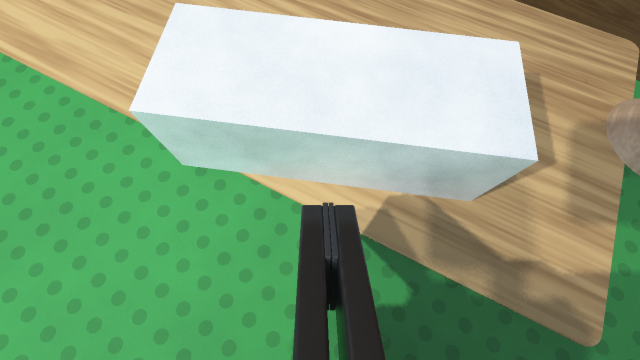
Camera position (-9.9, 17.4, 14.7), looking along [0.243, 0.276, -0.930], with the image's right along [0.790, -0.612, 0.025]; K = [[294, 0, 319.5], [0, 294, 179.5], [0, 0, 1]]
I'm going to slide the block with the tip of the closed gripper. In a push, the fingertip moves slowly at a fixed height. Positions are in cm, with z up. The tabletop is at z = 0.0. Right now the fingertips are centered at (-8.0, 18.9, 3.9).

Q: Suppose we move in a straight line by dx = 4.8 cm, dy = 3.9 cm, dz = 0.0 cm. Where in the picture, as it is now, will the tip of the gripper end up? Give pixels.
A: (357, 95)

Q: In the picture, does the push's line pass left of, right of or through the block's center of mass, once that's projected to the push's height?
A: Right of it

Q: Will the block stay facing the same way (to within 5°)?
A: No

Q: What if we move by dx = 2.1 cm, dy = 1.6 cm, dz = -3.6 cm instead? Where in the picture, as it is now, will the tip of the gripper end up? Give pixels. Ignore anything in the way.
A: (335, 194)

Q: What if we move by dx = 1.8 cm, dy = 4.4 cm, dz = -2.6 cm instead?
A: (298, 150)
